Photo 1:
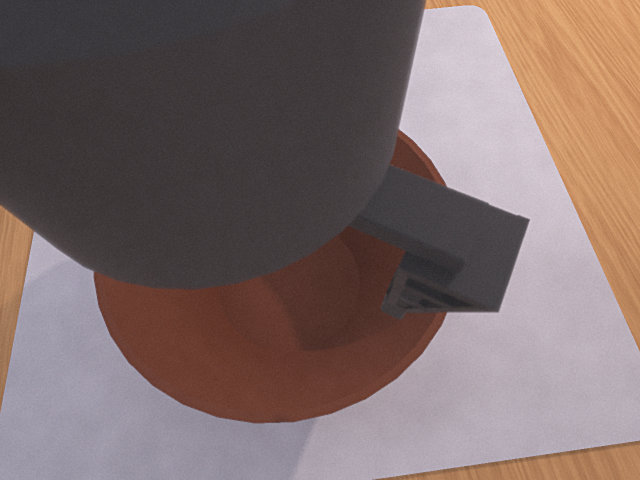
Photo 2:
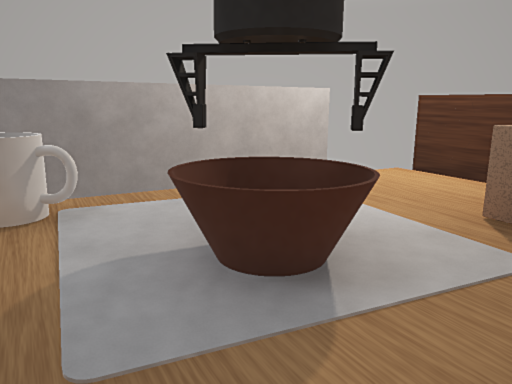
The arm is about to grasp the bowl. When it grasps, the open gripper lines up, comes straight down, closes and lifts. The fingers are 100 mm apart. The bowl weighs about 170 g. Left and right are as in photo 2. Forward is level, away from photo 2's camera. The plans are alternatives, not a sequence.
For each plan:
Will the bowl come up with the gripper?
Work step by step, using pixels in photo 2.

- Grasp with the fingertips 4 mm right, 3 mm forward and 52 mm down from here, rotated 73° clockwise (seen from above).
Open fingertips: [268, 188] and [297, 221]
Their height above the table: 46 mm
Way in: a finger hits the bowl at [293, 189].
Answer: No

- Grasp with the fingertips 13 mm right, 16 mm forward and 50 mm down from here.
Open fingertips: [226, 193] and [360, 198]
Their height above the table: 47 mm
Way in: a finger hits the bowl at [371, 173].
Answer: No
